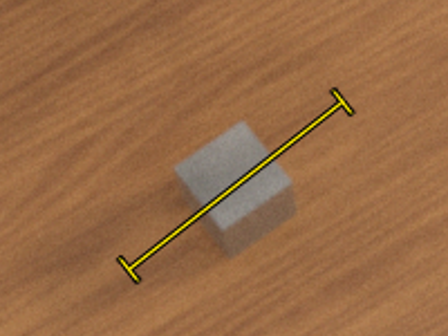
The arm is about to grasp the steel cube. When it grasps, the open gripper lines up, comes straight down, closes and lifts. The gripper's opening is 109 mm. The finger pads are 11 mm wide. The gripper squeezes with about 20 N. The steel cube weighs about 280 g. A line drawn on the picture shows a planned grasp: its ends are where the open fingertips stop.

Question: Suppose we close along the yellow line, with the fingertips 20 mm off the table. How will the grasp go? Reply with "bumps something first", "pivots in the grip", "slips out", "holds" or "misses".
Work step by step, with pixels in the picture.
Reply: Open fingertips: (128, 269) and (342, 101)
Way in: clear.
The fingers overlap it by 13 mm from their tips.
Width at the pads: 33 mm
Once gripped, the pads press on it head-on.
Weight: about 280 g
Center of mass: (236, 191), 1 mm horizontally from the middle of where it's gripped
The pads can hold that.
Answer: holds
